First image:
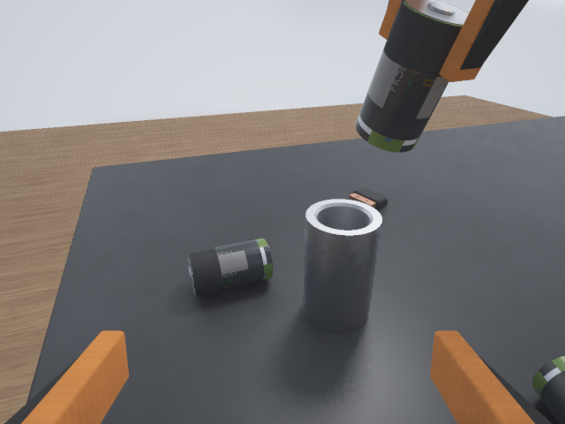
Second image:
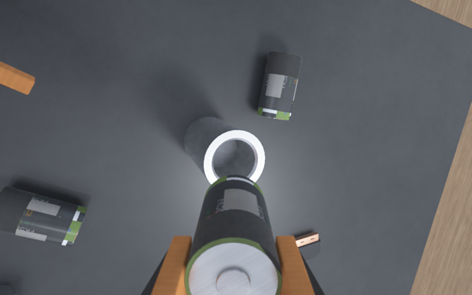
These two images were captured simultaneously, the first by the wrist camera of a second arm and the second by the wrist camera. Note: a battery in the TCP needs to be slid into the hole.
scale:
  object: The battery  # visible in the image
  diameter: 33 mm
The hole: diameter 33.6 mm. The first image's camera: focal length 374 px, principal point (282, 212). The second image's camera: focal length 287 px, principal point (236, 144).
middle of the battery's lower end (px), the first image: (385, 133)
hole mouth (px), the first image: (343, 215)
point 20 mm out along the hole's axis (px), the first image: (345, 186)
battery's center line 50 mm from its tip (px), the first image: (428, 37)
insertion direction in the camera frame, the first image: [0.00, 0.88, 0.47]
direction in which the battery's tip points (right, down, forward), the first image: [-0.18, 0.69, 0.70]
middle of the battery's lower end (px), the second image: (234, 203)
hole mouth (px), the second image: (235, 162)
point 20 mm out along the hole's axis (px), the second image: (245, 170)
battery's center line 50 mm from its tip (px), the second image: (233, 261)
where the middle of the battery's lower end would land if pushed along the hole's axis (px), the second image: (207, 171)
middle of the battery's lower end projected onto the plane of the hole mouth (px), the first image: (372, 228)

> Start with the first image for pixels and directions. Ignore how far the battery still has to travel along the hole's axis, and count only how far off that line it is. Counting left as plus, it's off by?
-18.6 mm

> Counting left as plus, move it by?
18.6 mm

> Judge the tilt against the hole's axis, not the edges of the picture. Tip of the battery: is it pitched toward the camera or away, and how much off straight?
Away, 15°

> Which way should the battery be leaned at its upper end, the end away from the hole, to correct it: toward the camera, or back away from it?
Back away from it

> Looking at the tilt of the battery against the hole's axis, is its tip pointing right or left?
left

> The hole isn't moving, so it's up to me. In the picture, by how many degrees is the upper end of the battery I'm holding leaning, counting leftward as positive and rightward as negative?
-14°

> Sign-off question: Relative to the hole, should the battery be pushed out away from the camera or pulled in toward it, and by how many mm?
Out away from the camera, 12.5 mm

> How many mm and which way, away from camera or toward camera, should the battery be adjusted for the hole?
12.5 mm away from the camera.
